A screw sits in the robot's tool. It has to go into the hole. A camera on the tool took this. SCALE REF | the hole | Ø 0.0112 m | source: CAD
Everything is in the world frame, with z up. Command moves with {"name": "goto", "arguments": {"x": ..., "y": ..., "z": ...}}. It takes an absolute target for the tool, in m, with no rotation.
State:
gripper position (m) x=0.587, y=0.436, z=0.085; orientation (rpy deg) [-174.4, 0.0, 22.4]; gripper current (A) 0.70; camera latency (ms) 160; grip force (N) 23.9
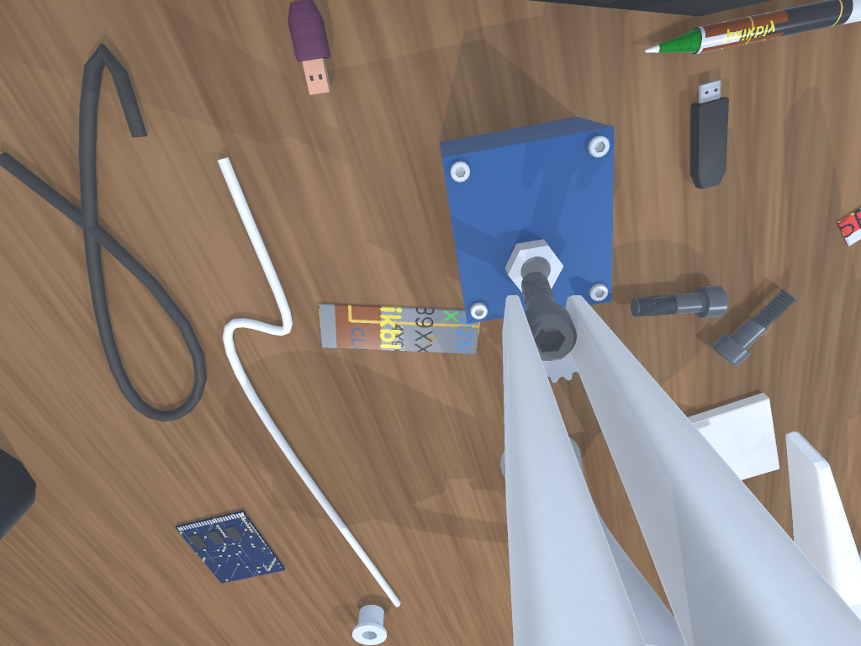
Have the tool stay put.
{"name": "goto", "arguments": {"x": 0.587, "y": 0.436, "z": 0.085}}
